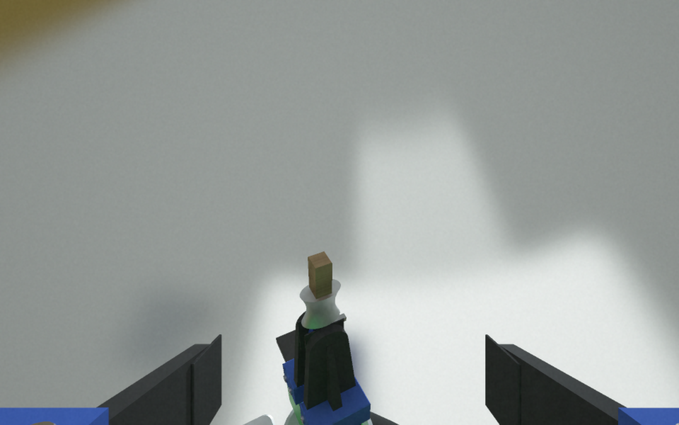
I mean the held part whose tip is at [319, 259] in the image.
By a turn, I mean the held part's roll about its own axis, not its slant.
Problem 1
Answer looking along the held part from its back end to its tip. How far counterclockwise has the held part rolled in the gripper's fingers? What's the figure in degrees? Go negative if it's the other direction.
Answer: 0

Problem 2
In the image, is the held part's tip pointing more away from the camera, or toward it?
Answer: toward

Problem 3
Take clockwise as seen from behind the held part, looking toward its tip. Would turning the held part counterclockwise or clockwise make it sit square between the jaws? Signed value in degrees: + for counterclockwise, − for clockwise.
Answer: 0
